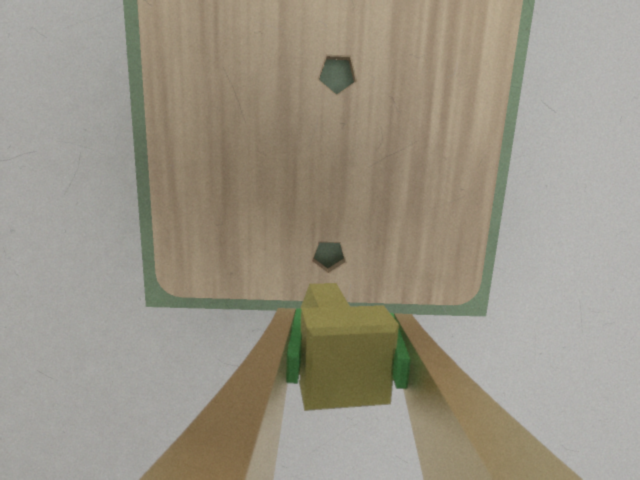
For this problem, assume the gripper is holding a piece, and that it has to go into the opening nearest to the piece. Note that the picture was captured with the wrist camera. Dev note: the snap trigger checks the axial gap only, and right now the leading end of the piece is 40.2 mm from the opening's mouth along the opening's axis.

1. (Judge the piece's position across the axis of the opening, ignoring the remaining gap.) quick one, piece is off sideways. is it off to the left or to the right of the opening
to the left
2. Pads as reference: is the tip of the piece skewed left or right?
Left
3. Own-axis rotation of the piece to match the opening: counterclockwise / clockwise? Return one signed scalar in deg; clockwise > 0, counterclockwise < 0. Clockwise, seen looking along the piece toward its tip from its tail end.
0
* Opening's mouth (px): [329, 256]
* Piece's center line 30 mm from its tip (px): [349, 364]
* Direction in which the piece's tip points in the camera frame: [-0.16, -0.24, 0.96]
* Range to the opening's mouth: 14.0 cm
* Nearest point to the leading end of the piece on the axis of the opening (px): [335, 301]
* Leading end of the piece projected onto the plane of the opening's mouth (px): [319, 255]
